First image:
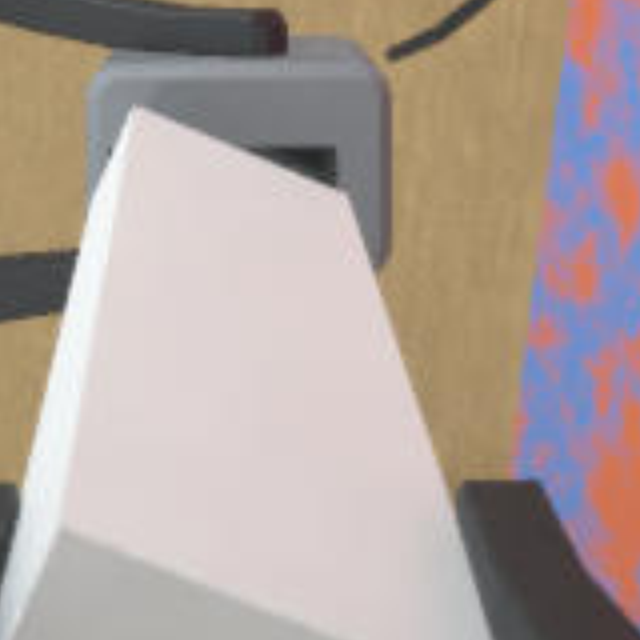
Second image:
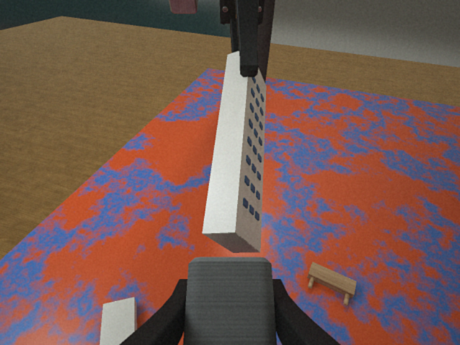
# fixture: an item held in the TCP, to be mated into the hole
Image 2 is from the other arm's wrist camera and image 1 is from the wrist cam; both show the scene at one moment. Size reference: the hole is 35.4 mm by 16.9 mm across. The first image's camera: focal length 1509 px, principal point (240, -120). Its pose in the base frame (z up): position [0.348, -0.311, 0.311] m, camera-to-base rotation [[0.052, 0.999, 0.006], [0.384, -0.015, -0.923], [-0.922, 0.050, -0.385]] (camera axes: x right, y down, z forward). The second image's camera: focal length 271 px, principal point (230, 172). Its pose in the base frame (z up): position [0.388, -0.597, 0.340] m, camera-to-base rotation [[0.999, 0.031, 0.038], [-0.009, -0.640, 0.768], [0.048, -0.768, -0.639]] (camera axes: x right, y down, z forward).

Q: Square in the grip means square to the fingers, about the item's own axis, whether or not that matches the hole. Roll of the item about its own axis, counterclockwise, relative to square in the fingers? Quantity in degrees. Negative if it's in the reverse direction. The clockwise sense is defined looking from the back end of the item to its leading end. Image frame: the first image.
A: -23.8
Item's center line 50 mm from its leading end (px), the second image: (240, 156)
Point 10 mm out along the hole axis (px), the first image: (221, 215)
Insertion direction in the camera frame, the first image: [0.00, 0.00, 1.00]
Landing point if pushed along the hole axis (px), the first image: (220, 185)
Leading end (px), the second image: (233, 244)
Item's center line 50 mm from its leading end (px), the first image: (225, 325)
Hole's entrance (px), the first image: (222, 201)

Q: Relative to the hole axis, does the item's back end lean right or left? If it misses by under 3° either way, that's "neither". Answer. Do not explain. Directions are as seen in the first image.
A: neither

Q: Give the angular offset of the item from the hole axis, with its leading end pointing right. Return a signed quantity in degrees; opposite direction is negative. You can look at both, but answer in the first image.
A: -1.4

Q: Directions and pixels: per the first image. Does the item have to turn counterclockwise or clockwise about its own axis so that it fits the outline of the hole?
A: Counterclockwise
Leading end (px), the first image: (219, 198)
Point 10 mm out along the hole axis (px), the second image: (238, 243)
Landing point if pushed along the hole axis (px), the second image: (233, 264)

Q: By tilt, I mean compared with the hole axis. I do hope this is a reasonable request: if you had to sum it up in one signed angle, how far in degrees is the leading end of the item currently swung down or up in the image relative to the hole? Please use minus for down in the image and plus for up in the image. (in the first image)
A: +5.1°

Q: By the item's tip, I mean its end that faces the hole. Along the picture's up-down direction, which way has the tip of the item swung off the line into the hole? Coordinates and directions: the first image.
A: Upward
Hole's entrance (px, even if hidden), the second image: (239, 264)

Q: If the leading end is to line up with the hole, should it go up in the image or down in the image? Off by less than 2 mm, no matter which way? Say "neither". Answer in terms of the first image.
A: Down

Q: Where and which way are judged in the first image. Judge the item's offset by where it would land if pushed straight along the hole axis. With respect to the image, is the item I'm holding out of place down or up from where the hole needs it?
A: up
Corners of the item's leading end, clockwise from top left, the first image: (134, 104), (347, 194), (304, 290), (91, 201)
